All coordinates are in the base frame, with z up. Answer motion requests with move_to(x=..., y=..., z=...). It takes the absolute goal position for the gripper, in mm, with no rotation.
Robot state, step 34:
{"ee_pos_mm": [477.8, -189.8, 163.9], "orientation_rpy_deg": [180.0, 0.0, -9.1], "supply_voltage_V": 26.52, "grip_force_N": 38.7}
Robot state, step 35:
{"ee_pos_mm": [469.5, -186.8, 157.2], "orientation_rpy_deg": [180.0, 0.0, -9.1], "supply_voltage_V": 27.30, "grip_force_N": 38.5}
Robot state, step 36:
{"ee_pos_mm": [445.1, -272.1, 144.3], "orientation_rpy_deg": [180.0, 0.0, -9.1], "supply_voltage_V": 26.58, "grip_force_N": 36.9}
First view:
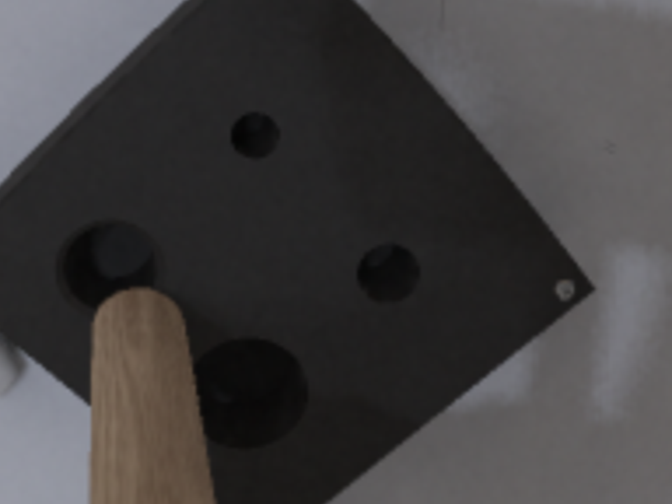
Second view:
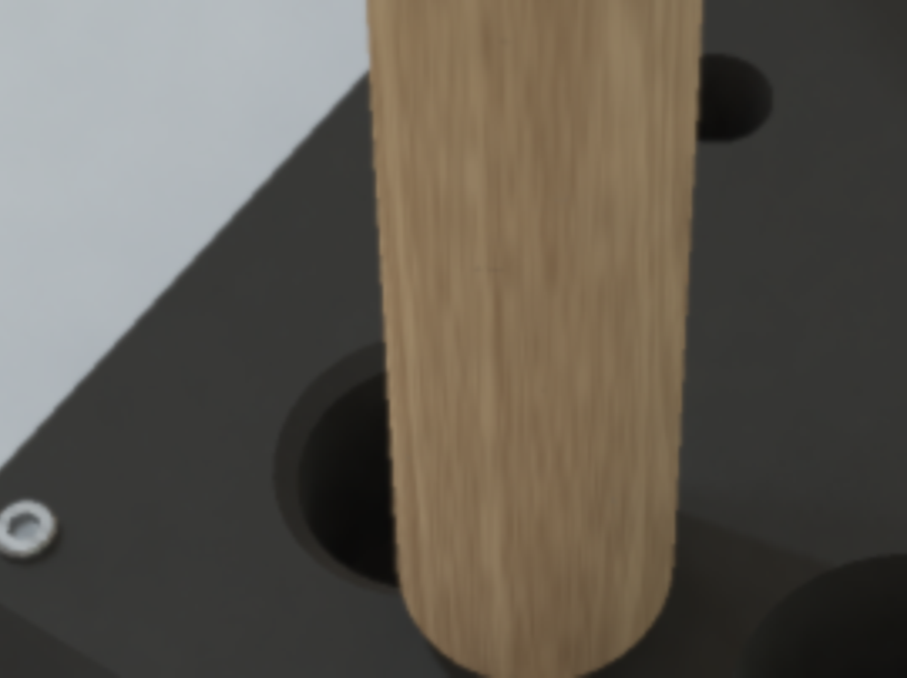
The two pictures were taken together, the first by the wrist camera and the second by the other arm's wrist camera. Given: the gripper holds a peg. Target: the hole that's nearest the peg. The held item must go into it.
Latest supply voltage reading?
26.58 V
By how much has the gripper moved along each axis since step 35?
[-24.4, -85.3, -12.9]
